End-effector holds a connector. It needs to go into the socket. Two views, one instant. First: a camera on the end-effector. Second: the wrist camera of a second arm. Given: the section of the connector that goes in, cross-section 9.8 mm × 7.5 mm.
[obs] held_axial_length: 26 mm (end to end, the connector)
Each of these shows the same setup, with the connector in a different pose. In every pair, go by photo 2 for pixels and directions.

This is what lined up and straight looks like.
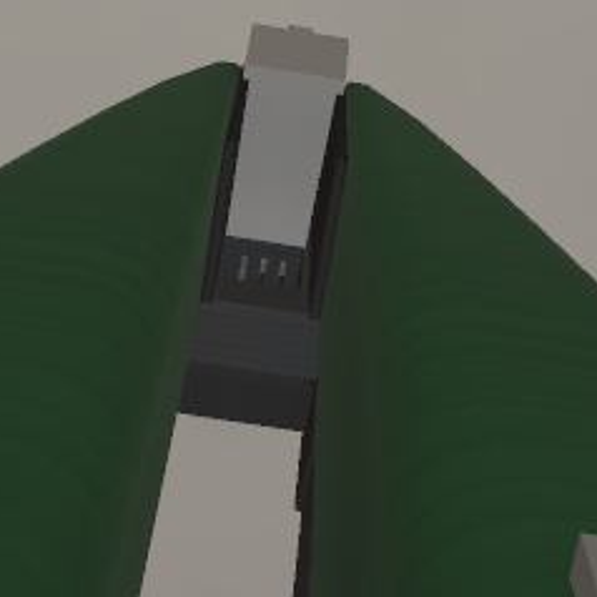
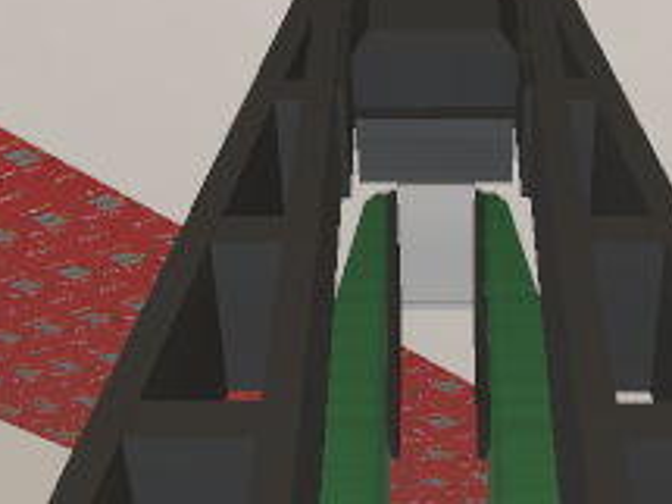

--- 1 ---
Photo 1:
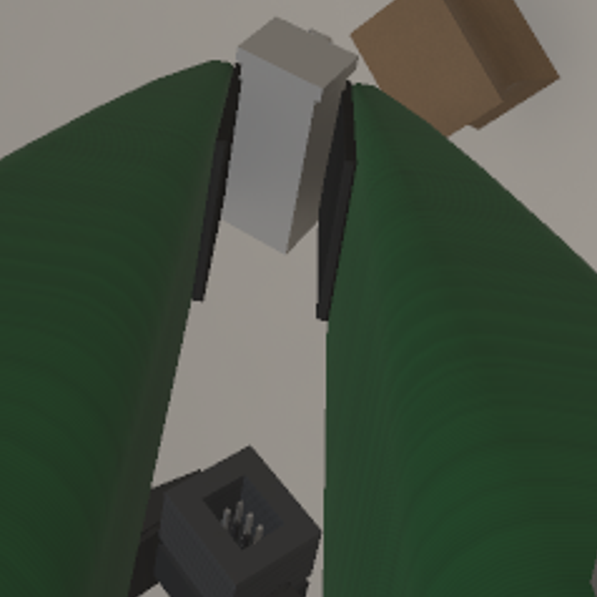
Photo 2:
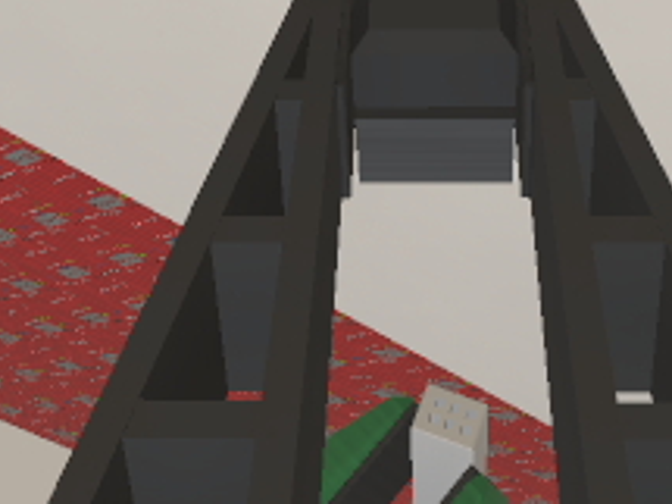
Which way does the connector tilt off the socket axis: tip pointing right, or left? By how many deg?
0°

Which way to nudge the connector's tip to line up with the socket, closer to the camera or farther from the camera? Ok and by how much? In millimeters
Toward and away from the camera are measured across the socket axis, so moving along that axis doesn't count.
Farther, 4 mm

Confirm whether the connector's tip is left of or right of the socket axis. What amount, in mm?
Right, 2 mm

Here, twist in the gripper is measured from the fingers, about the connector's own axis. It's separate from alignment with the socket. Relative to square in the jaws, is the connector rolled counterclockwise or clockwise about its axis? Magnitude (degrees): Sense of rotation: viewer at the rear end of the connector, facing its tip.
Clockwise, 28°

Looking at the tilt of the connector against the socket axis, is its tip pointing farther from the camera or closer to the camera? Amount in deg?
0°

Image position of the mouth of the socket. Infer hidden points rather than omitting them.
[435, 128]

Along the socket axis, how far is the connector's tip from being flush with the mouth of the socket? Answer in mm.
61 mm

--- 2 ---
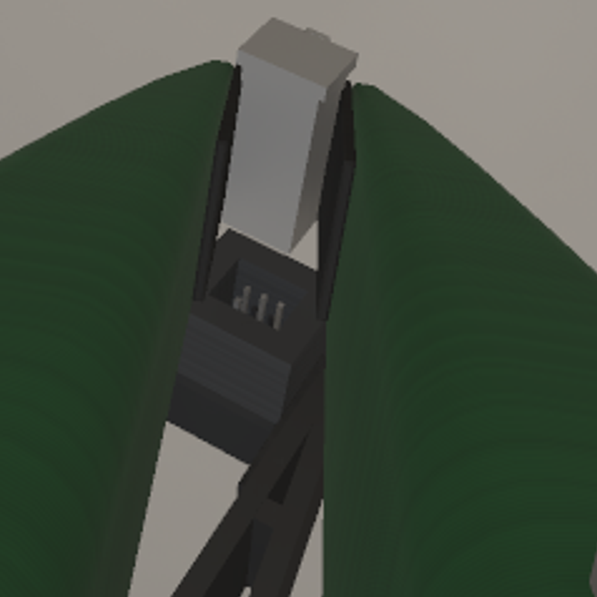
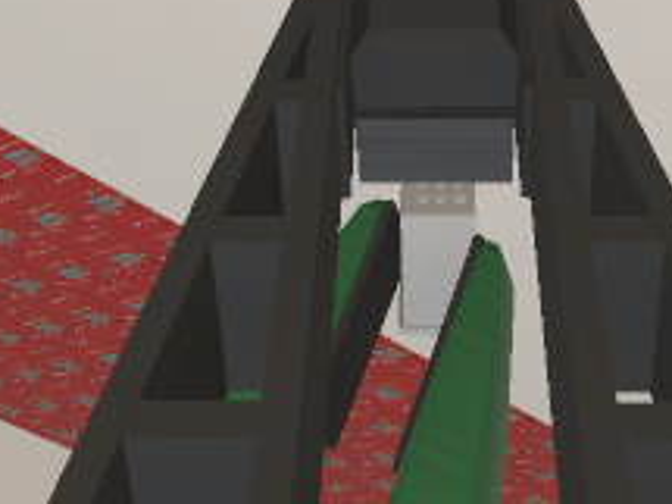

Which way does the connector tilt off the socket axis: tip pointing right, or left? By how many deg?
0°

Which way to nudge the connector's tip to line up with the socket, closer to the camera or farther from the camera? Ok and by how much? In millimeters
0 mm

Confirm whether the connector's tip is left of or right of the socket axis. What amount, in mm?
0 mm

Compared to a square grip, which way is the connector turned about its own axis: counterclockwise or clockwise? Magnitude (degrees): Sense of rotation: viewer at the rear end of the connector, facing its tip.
Clockwise, 24°

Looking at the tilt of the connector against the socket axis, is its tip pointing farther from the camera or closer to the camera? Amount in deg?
0°

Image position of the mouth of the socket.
[435, 128]

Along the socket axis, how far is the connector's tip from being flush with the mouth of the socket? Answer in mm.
12 mm
